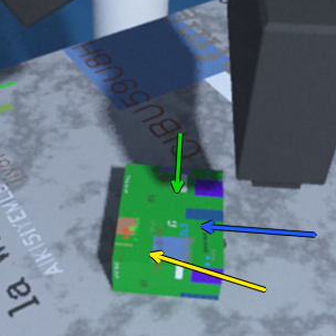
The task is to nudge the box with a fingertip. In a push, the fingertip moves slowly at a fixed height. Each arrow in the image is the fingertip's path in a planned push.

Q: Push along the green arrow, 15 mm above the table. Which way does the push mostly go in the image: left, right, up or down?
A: down

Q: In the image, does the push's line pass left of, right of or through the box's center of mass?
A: Through it

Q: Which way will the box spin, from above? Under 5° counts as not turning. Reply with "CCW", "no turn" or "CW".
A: no turn
